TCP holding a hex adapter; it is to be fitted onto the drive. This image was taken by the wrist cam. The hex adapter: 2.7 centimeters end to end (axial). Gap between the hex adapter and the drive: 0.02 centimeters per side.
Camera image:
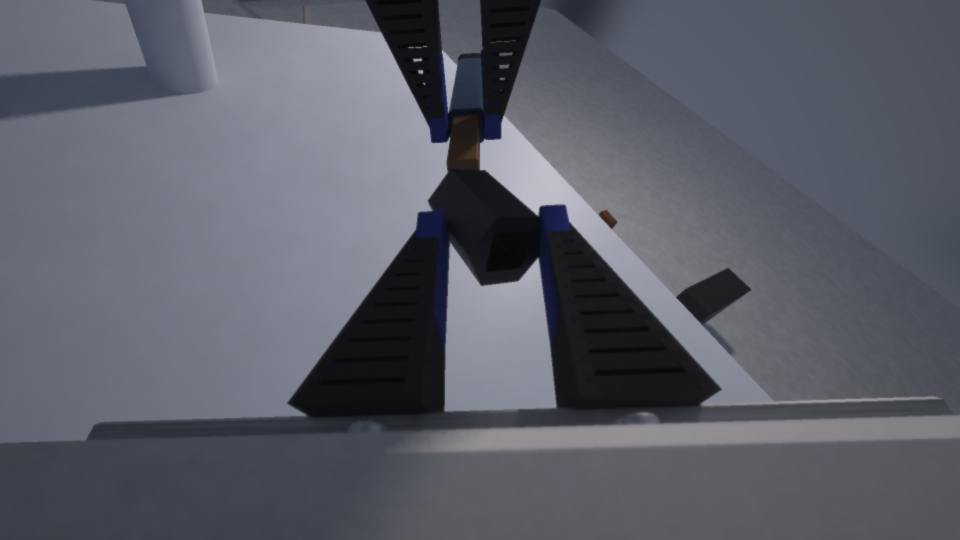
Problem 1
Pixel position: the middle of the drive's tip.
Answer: [463, 174]
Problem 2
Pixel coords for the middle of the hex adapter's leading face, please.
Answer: [462, 200]
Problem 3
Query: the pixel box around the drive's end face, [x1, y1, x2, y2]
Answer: [446, 158, 480, 189]
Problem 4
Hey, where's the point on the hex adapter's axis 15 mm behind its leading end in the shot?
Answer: [486, 226]
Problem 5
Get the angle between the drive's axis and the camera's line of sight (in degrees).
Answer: 27
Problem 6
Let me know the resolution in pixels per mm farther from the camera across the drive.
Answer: 3.0
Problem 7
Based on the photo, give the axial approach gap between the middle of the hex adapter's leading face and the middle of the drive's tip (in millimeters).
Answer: 15.2
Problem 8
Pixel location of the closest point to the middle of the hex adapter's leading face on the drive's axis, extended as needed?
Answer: [461, 200]
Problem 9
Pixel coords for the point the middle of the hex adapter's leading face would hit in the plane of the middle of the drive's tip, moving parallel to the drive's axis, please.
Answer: [463, 174]
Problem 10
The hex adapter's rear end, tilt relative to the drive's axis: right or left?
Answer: Right
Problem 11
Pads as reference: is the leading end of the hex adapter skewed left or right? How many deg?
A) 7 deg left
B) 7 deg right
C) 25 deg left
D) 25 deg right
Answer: C
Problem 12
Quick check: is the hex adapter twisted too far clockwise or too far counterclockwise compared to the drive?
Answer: clockwise
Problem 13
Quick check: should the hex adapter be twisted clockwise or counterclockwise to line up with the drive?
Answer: counterclockwise
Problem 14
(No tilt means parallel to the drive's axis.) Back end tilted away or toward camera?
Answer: toward
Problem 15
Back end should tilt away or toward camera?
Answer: away
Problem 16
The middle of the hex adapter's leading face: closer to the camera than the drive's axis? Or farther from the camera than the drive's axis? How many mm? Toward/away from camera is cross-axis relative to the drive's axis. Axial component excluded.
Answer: 0.1 mm closer
